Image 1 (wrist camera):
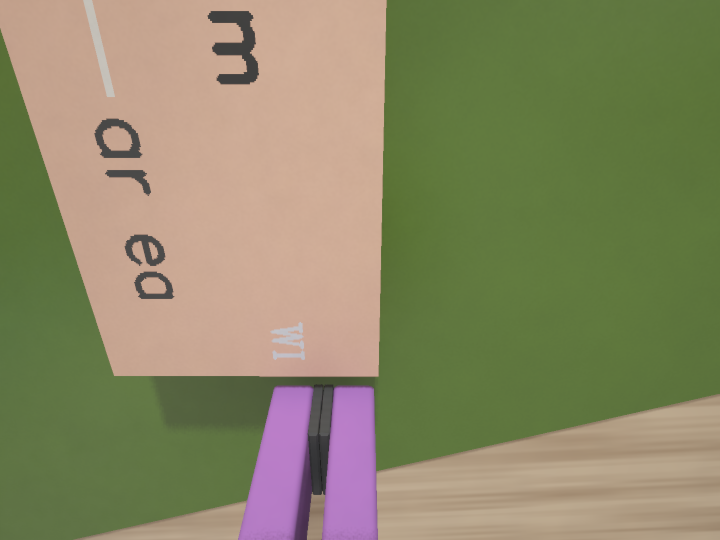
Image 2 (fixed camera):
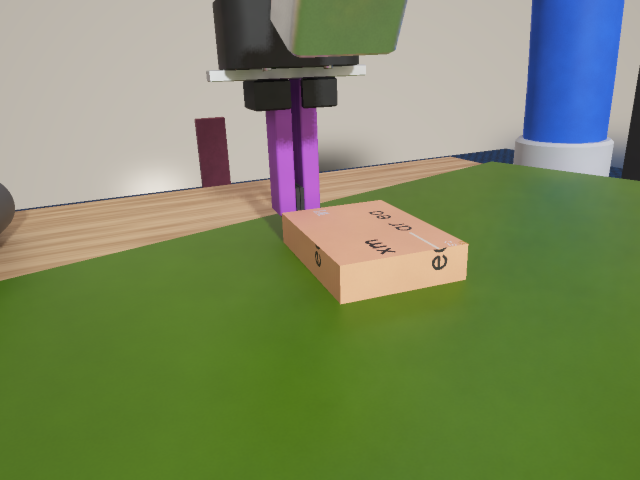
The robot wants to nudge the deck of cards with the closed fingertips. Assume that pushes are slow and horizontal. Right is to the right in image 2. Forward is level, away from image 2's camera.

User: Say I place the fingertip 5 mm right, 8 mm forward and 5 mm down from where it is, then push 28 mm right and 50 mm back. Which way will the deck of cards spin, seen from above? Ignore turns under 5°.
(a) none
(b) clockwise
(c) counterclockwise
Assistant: a
